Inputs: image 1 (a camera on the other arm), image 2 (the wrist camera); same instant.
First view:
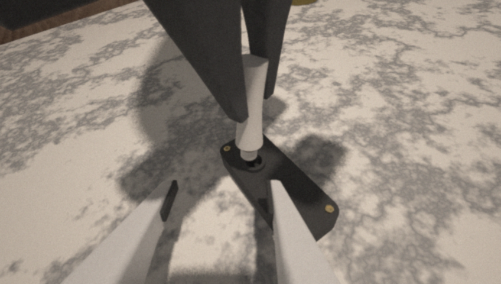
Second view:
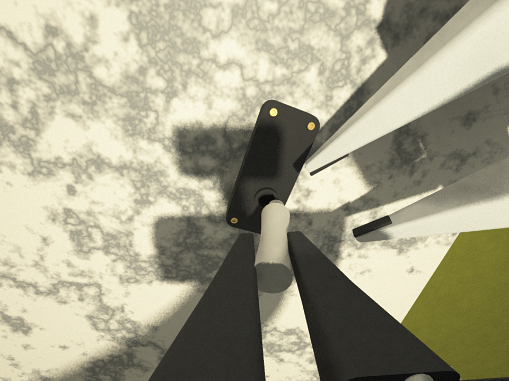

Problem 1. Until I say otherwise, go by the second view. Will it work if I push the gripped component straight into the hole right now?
No. Tilt the gripped component's back end 9 degrees to the right and 4 degrees further from the camera, pivoting on its tip. Move the gripped component 4.5 mm to the left. Then slide it straight in.
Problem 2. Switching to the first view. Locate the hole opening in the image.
(253, 160)
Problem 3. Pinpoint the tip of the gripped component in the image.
(248, 155)
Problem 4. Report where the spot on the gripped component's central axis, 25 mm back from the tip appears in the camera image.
(249, 118)
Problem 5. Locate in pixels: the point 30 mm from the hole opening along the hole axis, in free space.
(248, 124)
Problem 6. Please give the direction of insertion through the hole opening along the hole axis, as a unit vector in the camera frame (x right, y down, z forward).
[0.10, 0.68, 0.73]
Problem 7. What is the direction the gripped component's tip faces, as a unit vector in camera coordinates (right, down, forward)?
[-0.02, 0.76, 0.65]
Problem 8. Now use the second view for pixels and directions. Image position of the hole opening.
(266, 200)
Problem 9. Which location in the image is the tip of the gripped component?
(276, 206)
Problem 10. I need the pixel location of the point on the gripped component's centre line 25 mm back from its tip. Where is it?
(274, 231)
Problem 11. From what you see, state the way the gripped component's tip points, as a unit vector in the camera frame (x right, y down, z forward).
[0.11, -0.40, 0.91]
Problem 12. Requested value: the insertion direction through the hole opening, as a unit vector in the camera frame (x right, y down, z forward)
[-0.06, -0.42, 0.90]
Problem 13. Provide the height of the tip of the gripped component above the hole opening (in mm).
10.2
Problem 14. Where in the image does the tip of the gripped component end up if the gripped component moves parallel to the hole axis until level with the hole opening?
(273, 198)
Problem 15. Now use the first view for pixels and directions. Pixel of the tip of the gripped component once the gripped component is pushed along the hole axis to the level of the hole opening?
(250, 166)
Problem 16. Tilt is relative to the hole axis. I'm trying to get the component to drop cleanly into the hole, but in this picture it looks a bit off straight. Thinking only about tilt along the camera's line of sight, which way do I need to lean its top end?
Toward the camera
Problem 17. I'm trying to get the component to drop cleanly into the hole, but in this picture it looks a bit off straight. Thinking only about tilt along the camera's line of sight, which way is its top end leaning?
Away from the camera
